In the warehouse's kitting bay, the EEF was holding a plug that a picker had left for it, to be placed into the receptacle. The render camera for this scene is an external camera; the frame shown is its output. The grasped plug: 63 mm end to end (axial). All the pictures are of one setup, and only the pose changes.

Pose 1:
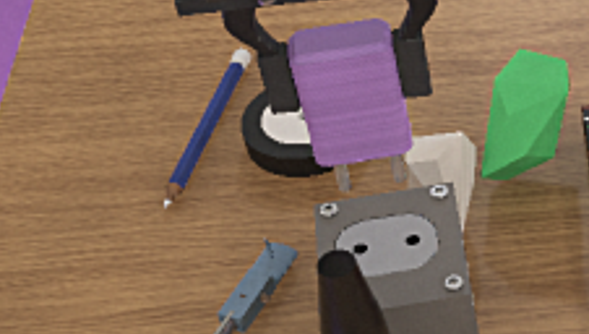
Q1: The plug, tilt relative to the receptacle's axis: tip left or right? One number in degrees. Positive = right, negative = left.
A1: 0

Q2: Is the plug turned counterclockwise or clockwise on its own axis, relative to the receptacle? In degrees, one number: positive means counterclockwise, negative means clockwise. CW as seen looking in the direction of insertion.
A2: 0

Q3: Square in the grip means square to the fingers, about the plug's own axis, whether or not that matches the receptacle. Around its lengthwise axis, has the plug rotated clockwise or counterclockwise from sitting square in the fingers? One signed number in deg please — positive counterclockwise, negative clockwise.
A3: 3

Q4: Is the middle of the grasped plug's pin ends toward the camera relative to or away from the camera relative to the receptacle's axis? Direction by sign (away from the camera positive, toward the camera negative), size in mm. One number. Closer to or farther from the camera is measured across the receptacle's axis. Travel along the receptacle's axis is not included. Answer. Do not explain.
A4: 0

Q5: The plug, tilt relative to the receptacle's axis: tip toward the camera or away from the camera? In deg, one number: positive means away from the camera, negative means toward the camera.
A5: 0

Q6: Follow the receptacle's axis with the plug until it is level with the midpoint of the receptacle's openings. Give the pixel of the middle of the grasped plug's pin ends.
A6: (386, 244)

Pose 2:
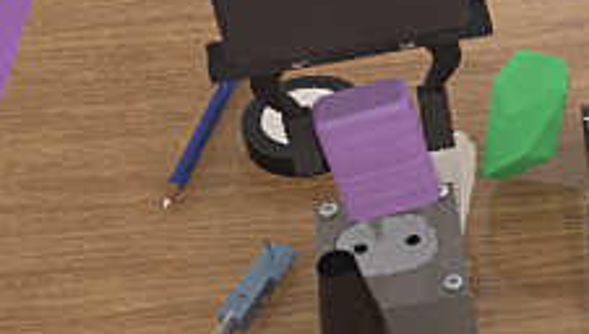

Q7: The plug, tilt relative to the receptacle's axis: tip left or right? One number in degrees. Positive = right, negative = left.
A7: 6

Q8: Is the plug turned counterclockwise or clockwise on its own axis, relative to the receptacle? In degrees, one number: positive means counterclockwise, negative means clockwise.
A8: 2

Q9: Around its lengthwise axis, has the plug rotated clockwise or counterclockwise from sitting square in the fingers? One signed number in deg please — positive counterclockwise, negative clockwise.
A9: 0

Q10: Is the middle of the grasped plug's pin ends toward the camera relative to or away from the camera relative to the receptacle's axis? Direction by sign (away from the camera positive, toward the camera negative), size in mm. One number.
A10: -3

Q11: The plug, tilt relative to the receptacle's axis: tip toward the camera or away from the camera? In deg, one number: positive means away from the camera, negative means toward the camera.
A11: 0

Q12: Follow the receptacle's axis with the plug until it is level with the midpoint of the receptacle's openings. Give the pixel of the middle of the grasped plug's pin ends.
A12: (409, 244)
